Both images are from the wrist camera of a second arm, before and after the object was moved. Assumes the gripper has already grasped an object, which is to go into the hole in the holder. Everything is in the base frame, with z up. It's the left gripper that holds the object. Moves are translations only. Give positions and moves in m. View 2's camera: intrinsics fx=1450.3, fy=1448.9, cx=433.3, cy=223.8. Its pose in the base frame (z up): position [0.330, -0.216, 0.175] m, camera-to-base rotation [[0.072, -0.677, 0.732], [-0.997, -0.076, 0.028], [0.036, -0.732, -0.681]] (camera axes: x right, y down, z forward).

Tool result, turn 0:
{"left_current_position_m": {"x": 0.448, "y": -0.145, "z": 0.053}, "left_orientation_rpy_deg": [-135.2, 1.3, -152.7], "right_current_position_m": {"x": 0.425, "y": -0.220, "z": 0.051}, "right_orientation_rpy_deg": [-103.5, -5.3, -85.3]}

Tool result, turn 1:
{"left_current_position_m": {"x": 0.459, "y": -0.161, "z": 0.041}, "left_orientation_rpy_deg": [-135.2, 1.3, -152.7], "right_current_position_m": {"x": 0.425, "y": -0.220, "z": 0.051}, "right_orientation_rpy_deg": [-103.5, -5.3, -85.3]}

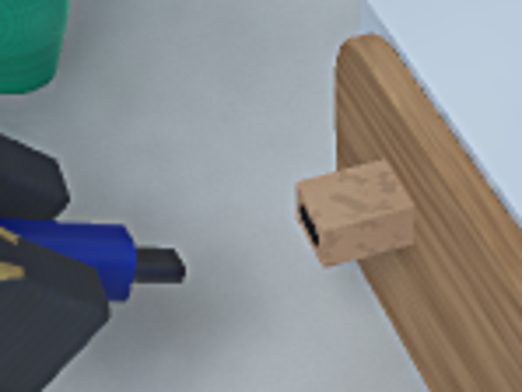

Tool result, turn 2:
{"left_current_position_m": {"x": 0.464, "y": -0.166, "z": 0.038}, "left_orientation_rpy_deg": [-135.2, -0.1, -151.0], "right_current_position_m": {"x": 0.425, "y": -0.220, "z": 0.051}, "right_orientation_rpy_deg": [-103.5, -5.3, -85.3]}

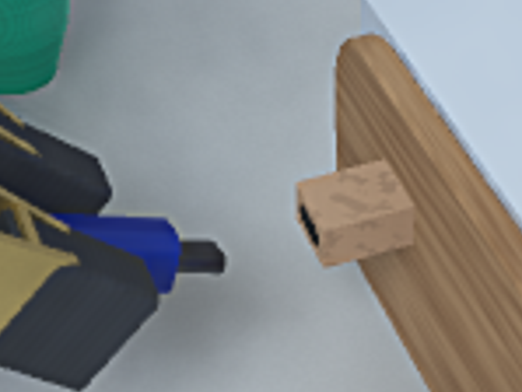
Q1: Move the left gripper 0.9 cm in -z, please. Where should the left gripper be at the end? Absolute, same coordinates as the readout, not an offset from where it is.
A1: {"x": 0.464, "y": -0.166, "z": 0.029}
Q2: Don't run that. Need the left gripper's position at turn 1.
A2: {"x": 0.459, "y": -0.161, "z": 0.041}
